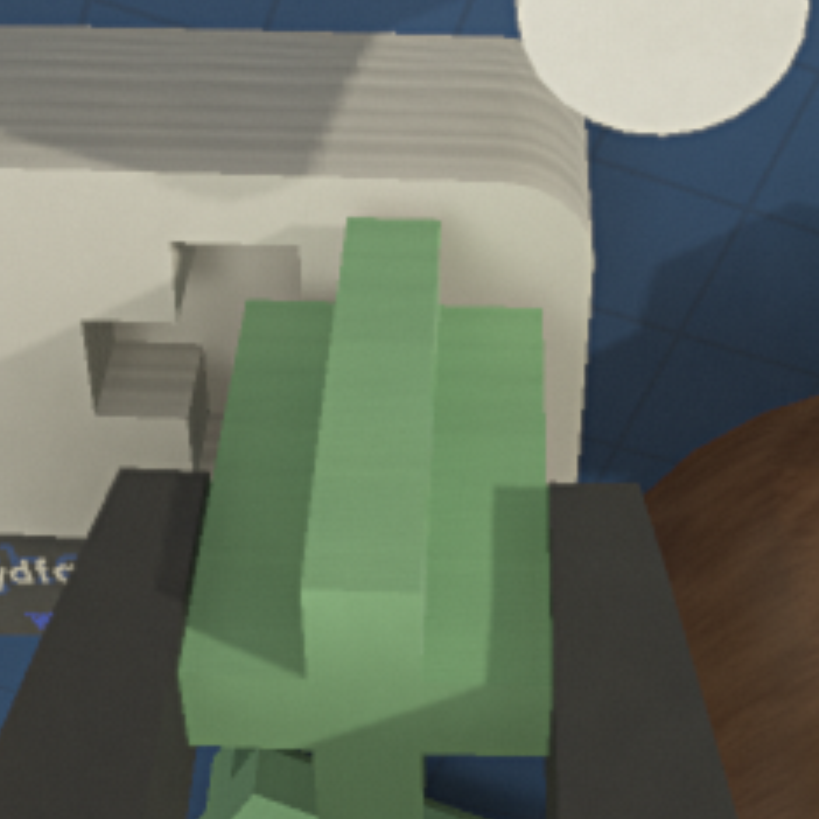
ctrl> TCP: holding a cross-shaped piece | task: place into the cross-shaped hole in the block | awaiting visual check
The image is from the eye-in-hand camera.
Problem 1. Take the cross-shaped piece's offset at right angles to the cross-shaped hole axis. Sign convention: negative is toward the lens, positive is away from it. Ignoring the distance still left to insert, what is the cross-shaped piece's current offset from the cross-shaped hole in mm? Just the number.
-7.7
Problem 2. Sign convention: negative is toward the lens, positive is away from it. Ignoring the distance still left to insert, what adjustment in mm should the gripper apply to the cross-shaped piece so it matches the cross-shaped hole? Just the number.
7.7
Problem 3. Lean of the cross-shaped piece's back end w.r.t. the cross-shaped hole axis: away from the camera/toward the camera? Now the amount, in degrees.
toward, 0.3 deg
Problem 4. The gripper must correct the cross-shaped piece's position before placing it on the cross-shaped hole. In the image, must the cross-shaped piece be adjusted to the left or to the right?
To the left
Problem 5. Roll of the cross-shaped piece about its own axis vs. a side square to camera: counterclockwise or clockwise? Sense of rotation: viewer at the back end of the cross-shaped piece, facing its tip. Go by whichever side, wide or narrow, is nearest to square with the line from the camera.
counterclockwise
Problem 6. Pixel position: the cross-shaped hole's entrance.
(243, 374)
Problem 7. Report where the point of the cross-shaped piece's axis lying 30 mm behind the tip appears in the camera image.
(372, 624)
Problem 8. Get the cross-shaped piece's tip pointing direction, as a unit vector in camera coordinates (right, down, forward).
[-0.04, -0.58, 0.82]
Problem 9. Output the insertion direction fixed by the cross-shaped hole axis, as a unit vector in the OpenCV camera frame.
[-0.04, -0.58, 0.81]
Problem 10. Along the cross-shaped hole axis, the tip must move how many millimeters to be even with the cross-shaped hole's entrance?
2.4 mm
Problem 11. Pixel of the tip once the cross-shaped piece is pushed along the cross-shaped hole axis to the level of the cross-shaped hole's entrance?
(395, 320)
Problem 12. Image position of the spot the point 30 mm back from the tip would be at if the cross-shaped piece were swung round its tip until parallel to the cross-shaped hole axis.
(371, 626)
